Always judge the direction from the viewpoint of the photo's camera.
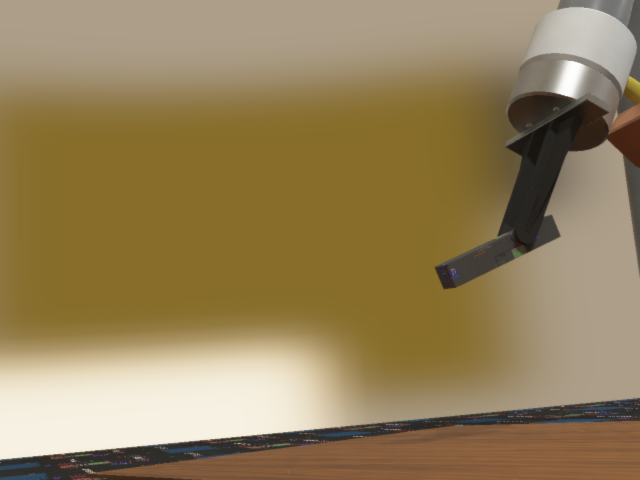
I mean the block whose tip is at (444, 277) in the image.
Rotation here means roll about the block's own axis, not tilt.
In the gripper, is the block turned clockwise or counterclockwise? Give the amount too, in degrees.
clockwise, 5°
